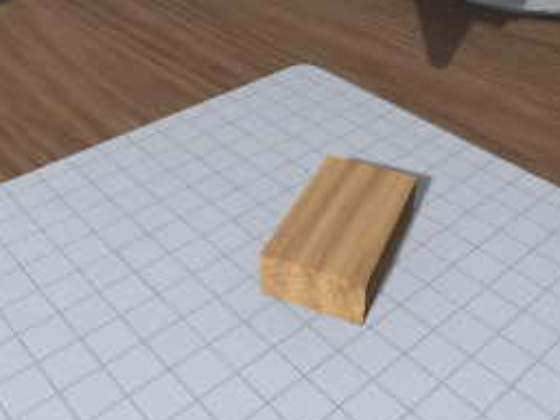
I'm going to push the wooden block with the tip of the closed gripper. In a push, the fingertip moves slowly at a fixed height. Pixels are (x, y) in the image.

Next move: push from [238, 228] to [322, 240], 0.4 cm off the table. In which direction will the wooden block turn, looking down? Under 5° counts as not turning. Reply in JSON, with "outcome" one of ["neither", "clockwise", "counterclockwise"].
{"outcome": "neither"}
